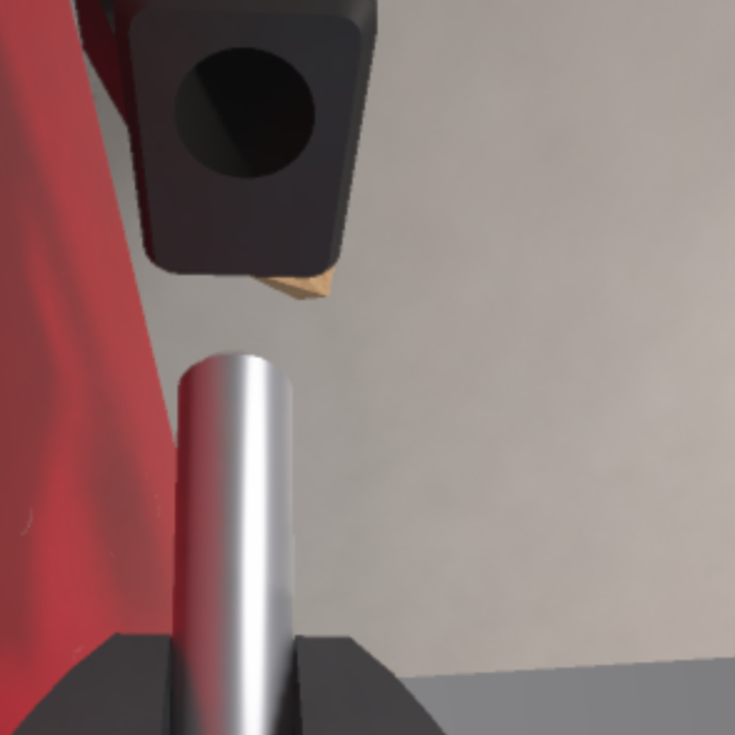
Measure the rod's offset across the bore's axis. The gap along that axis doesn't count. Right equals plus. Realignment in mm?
1.0 mm
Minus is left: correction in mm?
1.0 mm
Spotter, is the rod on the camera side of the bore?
No
